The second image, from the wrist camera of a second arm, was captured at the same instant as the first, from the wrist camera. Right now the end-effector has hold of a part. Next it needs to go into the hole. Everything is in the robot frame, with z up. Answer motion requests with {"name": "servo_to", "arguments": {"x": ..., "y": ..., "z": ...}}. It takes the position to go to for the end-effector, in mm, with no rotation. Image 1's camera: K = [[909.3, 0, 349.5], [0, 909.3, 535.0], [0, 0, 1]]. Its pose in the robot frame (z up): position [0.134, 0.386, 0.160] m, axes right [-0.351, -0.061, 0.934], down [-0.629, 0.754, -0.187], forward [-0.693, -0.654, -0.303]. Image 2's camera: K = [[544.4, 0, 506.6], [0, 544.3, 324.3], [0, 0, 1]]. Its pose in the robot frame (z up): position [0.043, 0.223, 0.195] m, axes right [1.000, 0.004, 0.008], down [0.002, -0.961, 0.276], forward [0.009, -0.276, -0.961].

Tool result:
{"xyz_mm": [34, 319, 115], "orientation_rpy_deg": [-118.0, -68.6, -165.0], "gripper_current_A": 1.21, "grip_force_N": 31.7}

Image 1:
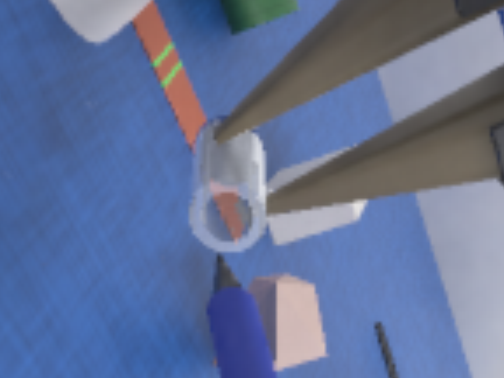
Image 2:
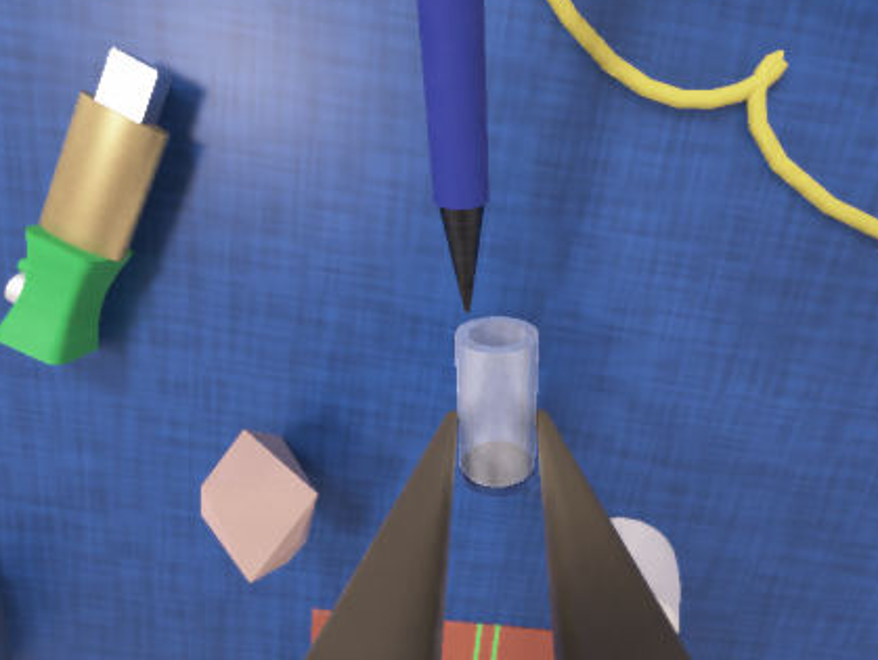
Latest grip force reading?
31.7 N

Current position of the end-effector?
[34, 319, 115]
